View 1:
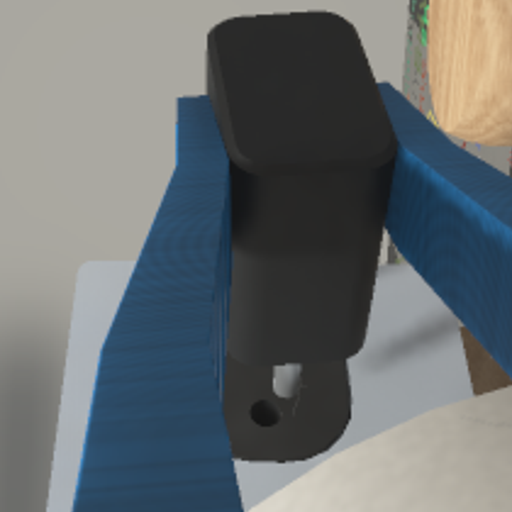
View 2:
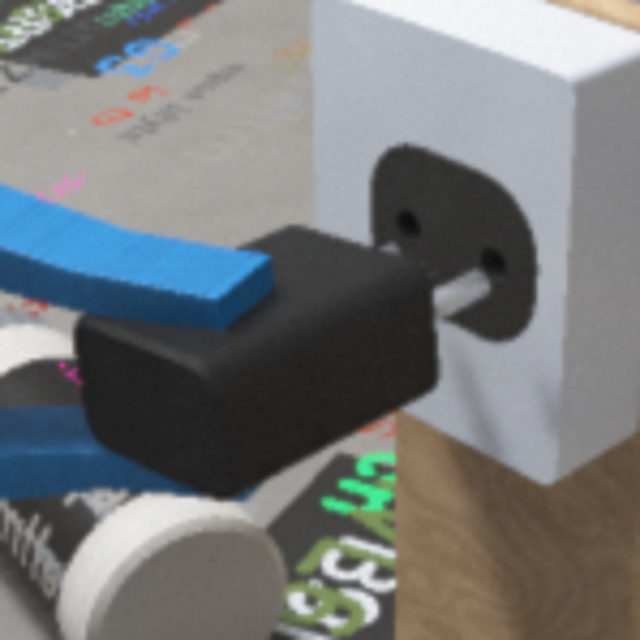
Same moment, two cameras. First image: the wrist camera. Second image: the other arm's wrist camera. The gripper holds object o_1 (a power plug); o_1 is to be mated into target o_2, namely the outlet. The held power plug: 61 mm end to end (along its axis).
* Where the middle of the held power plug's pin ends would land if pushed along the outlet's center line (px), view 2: (458, 259)
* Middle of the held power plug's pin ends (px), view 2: (438, 269)
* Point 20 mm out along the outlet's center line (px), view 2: (362, 285)
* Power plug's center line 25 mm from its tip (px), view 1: (283, 250)
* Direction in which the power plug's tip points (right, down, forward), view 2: [0.72, -0.39, 0.57]
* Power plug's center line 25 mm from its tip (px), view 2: (325, 323)
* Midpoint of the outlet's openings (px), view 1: (263, 367)
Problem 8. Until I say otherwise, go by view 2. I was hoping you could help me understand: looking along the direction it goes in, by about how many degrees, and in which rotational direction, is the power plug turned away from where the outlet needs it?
7° counterclockwise
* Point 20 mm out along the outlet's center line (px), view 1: (268, 296)
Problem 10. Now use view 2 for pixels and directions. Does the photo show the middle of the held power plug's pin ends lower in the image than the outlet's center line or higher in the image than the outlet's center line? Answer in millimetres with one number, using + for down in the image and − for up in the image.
3
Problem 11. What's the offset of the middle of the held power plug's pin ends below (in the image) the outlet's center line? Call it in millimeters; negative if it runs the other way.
3
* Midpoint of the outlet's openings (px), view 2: (450, 243)
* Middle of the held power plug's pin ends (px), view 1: (276, 343)
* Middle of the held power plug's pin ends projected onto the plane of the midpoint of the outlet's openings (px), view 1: (275, 359)
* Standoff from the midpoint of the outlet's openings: 5 mm
